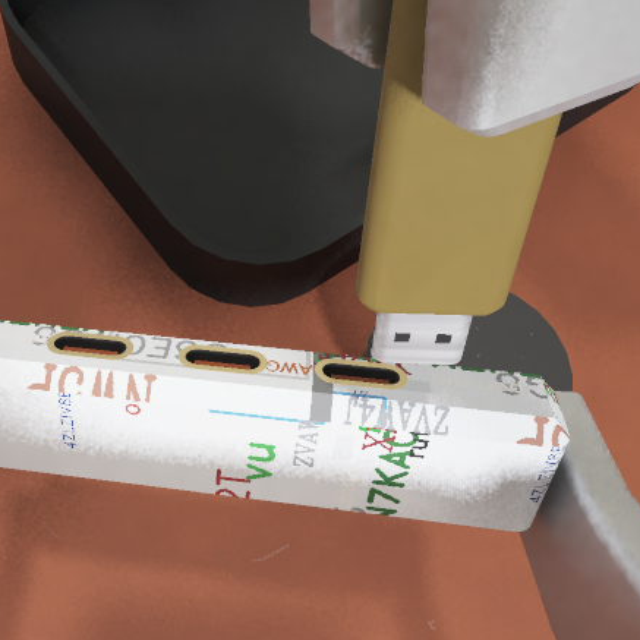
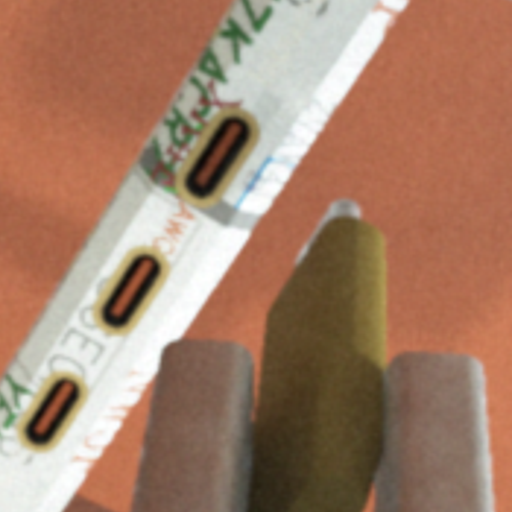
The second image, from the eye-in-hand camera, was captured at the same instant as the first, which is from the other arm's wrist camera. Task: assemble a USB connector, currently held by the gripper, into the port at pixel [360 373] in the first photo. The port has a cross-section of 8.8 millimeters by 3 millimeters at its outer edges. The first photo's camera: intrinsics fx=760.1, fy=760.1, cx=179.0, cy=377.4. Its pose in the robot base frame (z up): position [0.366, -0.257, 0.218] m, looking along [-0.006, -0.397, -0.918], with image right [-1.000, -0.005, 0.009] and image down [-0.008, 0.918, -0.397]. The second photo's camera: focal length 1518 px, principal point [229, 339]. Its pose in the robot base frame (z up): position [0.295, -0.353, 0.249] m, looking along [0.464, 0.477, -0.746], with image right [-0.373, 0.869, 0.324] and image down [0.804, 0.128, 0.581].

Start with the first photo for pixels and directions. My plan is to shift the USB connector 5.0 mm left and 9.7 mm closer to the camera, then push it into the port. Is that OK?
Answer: No. That move goes the wrong way. Swing the USB connector's back end 5 degrees farther from the camera, pivoting on its tip. Turn it 3 degrees clockwise, as seen from its back end. Shift the USB connector 5.0 mm left and 9.7 mm farther from the camera. Then guide it straight in.
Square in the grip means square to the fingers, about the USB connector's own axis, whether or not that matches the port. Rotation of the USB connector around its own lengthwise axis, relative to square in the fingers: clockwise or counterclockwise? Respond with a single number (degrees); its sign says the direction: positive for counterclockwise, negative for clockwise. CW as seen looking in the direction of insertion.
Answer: -27
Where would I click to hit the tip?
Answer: [415, 356]
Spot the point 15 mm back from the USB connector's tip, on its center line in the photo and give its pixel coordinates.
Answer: [444, 217]
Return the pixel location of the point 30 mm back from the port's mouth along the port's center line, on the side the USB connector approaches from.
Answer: [413, 112]
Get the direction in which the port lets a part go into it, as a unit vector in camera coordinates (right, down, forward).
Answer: [-0.01, 0.78, 0.63]
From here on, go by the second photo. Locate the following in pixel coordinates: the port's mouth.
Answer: [217, 157]
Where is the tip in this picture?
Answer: [326, 238]
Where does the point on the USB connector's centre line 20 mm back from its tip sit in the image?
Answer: [319, 368]
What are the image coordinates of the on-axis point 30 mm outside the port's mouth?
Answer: [163, 303]
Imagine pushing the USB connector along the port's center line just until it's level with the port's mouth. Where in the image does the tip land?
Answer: [334, 191]
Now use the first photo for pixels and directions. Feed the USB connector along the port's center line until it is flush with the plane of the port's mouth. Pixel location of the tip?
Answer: [394, 438]
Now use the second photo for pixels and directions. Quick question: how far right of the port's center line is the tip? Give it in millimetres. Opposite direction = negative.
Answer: 10.9
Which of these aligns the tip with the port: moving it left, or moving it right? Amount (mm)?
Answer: 10.9 mm left
